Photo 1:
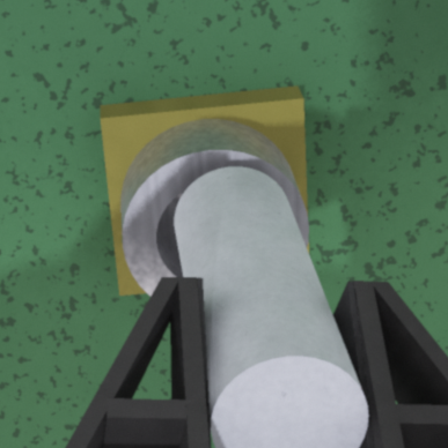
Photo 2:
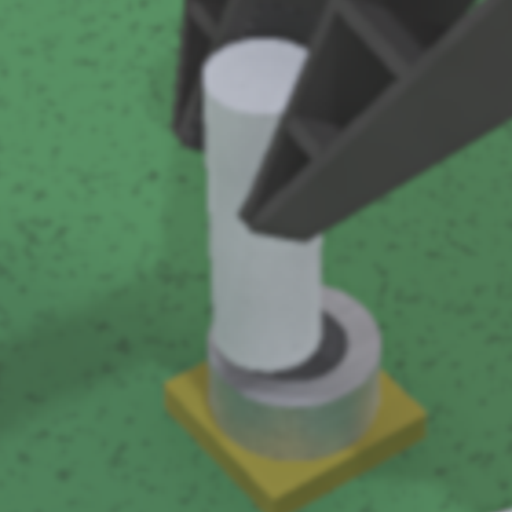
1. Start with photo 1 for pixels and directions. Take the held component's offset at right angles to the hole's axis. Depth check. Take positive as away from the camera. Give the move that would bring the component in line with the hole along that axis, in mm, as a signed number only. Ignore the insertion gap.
+2.7

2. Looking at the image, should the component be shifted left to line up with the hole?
Yes

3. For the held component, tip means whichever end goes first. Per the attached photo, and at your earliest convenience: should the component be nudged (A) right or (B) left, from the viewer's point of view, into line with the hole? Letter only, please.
B
